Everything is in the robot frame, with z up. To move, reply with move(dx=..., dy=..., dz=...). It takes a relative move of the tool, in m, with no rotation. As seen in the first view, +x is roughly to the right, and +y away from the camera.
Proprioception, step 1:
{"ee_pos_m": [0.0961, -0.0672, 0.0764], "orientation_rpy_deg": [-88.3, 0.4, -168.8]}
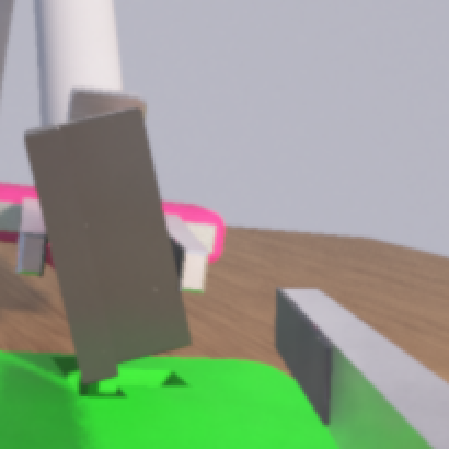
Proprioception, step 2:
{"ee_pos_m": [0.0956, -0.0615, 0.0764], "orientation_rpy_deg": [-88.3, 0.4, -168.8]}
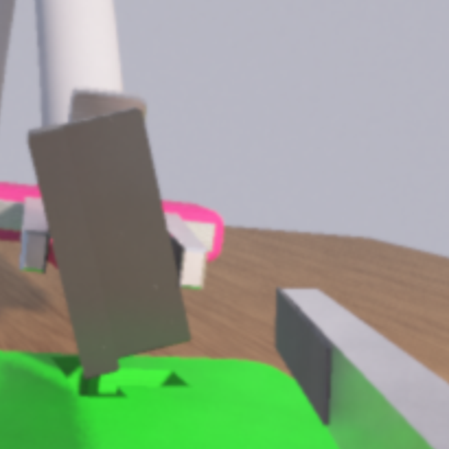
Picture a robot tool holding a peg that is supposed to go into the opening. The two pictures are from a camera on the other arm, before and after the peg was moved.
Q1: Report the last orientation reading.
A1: [-88.3, 0.4, -168.8]

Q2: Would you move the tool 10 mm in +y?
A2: move(dx=0.0000, dy=0.0100, dz=0.0000)

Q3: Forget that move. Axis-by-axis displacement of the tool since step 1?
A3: [-0.0005, 0.0057, 0.0000]
